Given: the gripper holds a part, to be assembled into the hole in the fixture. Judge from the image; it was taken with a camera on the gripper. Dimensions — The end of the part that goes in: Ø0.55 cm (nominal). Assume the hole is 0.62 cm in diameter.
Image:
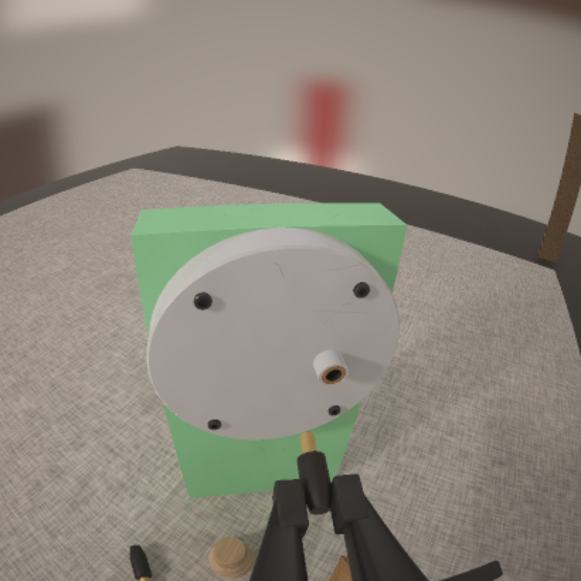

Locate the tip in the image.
[306, 434]

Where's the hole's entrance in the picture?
[333, 375]

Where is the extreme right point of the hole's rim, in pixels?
[341, 372]

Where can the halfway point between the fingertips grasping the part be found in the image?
[315, 486]

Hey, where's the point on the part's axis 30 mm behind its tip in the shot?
[319, 505]

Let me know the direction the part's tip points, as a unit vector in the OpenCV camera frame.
[-0.07, -0.51, 0.86]

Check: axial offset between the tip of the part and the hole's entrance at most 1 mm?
No

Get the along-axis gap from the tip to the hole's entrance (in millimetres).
12 mm

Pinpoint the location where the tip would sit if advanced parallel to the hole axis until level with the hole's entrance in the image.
[299, 410]

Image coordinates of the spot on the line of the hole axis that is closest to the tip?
[344, 399]

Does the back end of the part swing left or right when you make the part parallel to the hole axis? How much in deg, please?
Right, 5°

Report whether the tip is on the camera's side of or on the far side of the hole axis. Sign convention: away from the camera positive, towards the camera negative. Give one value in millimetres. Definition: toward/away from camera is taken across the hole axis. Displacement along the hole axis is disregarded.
13
